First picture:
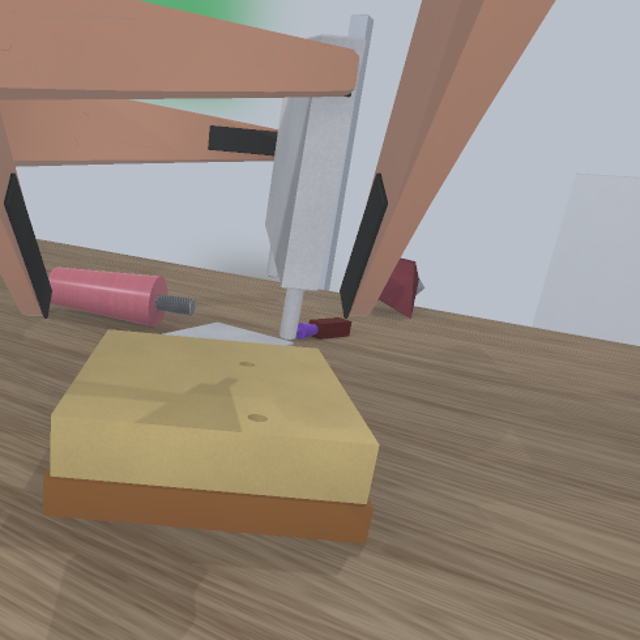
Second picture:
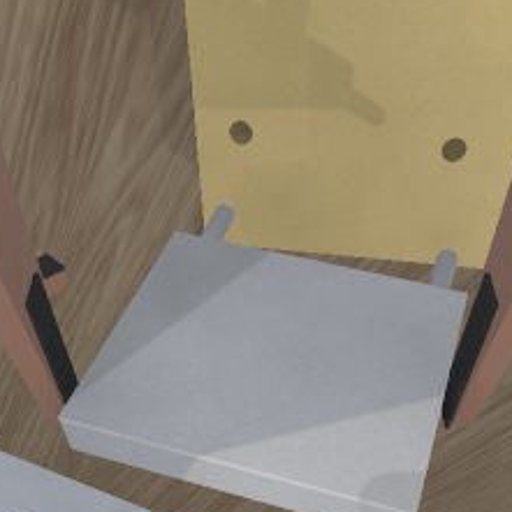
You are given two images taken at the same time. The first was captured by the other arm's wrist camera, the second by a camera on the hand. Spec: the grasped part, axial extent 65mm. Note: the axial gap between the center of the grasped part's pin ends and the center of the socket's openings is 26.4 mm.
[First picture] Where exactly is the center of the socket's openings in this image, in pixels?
(251, 387)
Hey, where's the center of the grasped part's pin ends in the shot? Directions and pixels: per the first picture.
(279, 303)
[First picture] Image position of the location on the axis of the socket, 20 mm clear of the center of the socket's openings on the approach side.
(259, 323)
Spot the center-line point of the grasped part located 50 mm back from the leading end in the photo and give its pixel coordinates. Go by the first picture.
(309, 112)
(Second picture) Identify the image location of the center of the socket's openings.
(346, 141)
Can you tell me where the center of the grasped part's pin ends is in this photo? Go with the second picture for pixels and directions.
(333, 233)
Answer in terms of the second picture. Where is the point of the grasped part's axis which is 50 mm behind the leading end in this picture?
(259, 409)
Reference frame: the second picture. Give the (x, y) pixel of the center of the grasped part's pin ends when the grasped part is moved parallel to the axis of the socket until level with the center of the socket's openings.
(343, 162)
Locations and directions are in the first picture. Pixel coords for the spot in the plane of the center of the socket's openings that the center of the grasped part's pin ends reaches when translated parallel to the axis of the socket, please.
(267, 389)
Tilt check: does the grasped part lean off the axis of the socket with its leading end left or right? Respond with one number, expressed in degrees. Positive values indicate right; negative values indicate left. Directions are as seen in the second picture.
10
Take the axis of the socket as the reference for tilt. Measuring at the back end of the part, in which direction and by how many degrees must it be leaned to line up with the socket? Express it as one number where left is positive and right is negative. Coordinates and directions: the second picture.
-10°
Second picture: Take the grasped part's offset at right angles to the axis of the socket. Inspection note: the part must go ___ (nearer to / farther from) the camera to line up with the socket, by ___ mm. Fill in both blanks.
Nearer to, 4.7 mm
